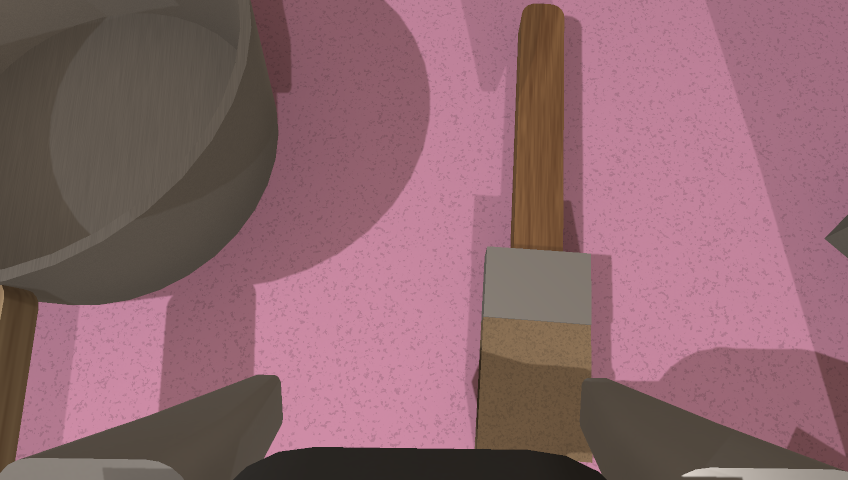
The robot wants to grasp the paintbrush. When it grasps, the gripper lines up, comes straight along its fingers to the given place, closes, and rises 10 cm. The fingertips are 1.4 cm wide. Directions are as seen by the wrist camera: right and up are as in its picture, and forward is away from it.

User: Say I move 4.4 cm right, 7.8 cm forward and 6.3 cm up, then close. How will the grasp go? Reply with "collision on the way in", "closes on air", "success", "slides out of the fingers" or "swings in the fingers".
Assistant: success

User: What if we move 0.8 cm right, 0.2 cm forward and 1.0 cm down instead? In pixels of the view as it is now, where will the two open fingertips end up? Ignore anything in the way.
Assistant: [314, 438] and [609, 442]

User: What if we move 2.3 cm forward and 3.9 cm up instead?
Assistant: [302, 238] and [557, 239]

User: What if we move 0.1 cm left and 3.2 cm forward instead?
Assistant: [306, 369] and [547, 371]

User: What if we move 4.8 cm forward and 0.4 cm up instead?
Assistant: [318, 346] and [539, 348]

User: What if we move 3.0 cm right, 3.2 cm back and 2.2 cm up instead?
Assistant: [398, 333] and [794, 336]
